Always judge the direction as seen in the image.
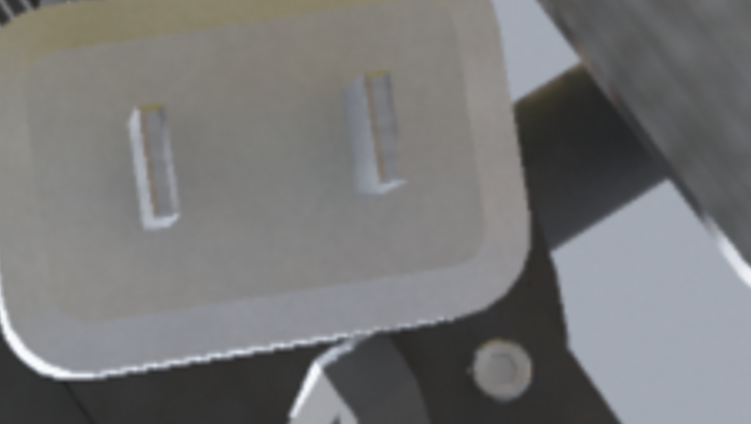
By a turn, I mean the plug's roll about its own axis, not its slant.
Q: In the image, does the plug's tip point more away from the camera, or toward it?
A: Toward
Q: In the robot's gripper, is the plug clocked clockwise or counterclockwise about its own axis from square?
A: Clockwise
